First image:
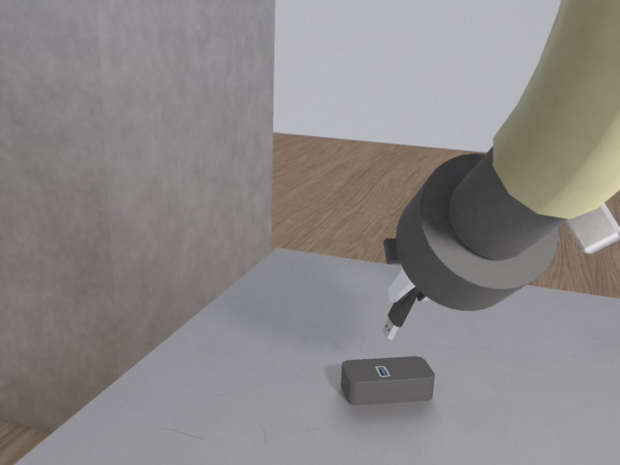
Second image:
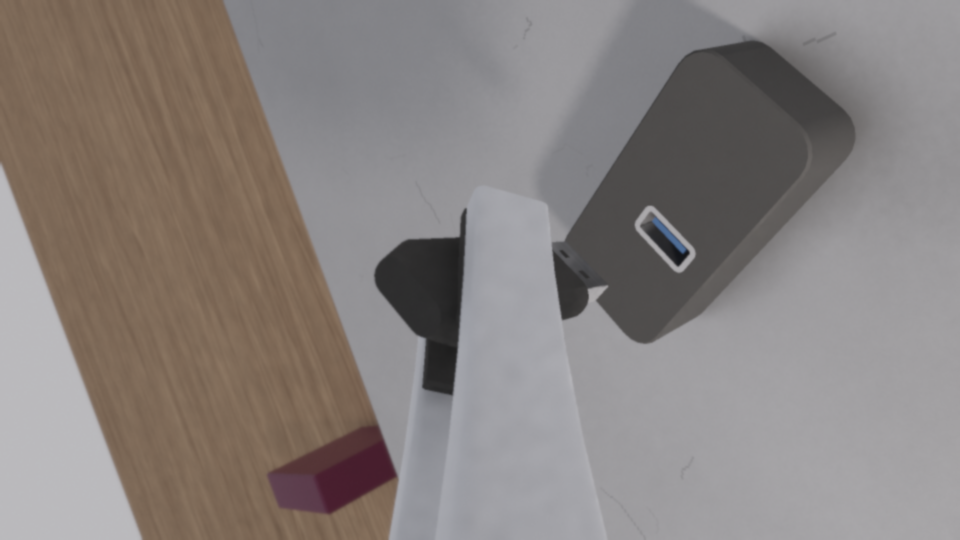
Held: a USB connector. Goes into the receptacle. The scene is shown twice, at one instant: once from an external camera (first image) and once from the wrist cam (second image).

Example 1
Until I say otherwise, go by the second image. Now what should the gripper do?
Tilt the USB connector's rear end 6° down in the image and 21° away from the camera, pivoting on its tip. Move the USB connector 1 mm down in the image and 1 mm away from the camera. Then push it straight in.
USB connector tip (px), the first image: [386, 335]
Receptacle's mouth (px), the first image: [382, 371]
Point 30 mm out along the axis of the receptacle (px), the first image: [385, 333]
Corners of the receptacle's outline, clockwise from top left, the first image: [376, 367], [383, 366], [388, 375], [381, 376]
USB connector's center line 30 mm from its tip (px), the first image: [405, 299]
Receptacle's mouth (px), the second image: [664, 238]
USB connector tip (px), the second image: [579, 271]
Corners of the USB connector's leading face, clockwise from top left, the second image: [565, 240], [609, 285], [593, 302], [551, 257]
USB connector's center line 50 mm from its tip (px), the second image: [419, 294]
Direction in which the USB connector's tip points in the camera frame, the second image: [0.53, -0.06, 0.85]
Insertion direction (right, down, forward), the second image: [0.73, -0.28, 0.62]
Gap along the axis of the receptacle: 28 mm
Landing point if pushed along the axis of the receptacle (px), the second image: [666, 233]
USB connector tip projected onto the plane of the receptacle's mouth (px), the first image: [384, 371]
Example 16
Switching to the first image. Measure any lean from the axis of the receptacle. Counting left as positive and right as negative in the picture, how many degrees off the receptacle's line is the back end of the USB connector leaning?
-21°
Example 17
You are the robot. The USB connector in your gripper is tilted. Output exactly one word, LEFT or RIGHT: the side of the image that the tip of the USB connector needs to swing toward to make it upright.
RIGHT
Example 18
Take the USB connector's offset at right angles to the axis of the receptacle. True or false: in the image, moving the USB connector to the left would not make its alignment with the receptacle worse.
True
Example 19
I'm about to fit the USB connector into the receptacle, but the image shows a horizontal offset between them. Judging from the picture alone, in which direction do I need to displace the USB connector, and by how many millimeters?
Left, 1 mm.
